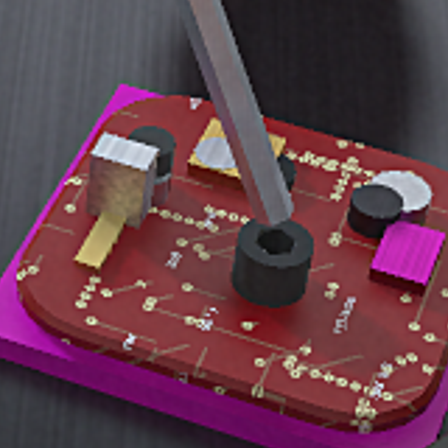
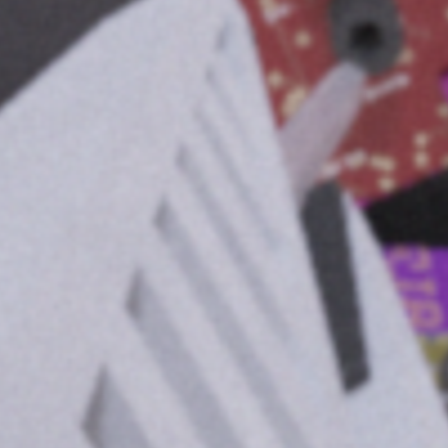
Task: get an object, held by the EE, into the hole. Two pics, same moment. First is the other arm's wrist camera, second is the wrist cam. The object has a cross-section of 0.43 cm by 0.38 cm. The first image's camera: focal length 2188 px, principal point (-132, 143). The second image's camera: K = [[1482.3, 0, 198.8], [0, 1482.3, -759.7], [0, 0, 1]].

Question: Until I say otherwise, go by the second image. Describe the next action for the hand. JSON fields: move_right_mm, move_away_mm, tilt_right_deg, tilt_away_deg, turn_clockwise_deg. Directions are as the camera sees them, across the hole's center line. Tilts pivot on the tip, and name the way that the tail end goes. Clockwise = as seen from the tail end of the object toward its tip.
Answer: {"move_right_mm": 3.1, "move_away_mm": -0.9, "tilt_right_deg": 5, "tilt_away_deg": 25, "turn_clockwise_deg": 5}
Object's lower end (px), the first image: (276, 216)
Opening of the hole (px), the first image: (275, 241)
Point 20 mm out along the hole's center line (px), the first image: (301, 101)
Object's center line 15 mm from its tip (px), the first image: (234, 102)
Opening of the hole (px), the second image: (368, 40)
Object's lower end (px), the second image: (348, 84)
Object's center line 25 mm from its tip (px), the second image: (327, 112)
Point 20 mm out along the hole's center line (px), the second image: (389, 146)
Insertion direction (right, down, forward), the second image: [0.01, 0.00, 1.00]
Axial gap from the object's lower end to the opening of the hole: 6.3 mm
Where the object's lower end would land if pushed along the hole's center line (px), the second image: (342, 53)
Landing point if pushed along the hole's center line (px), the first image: (268, 259)
